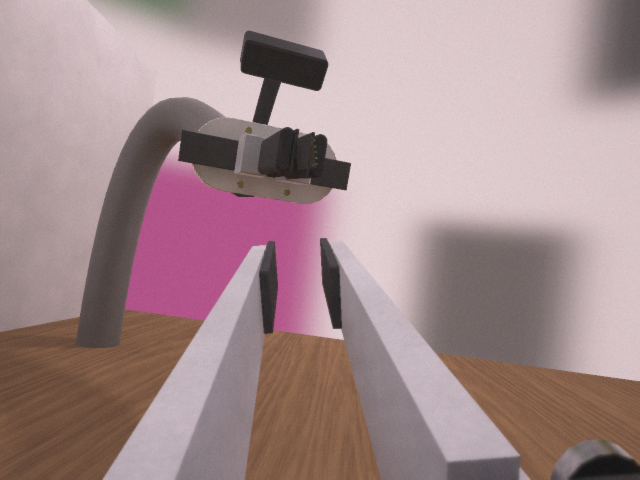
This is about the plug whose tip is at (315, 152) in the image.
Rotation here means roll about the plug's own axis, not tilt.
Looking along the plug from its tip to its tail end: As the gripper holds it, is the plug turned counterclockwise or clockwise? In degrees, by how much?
Counterclockwise, 15 degrees
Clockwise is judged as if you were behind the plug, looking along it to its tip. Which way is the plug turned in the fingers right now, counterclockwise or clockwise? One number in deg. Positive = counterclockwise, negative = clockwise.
-15
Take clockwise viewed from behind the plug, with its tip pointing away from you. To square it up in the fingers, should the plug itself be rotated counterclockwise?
Yes
